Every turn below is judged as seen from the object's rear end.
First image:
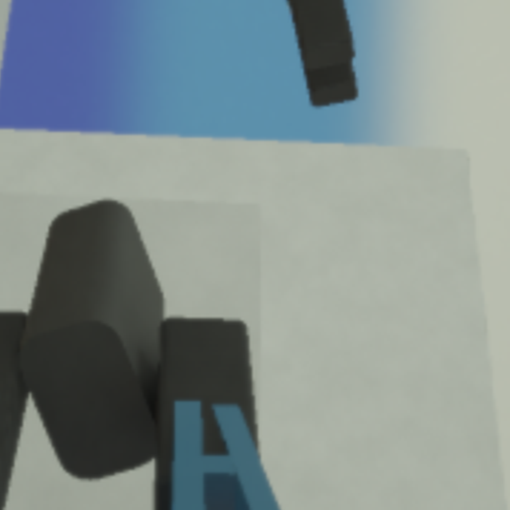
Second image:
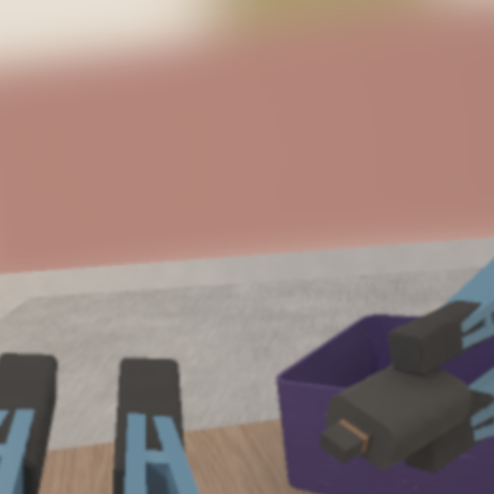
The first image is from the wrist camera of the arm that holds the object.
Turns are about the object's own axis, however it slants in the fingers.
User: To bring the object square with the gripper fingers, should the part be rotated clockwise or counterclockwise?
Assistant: Clockwise
